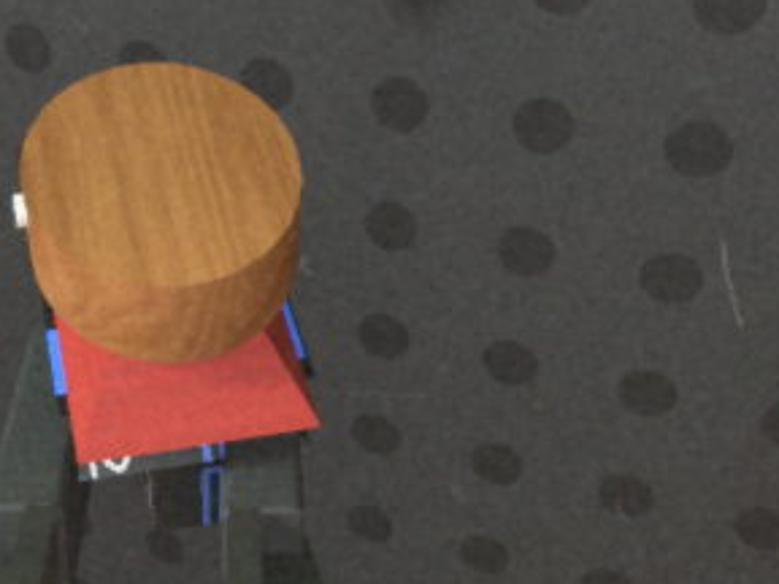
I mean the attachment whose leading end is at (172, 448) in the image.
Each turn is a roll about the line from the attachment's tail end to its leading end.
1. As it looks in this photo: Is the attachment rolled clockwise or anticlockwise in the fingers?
Anticlockwise
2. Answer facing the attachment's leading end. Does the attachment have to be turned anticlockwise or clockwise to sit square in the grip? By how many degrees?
12° anticlockwise
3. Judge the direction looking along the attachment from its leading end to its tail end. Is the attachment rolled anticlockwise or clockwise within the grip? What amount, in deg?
12° clockwise
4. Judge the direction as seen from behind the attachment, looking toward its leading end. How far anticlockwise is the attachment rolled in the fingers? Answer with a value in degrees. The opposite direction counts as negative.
12
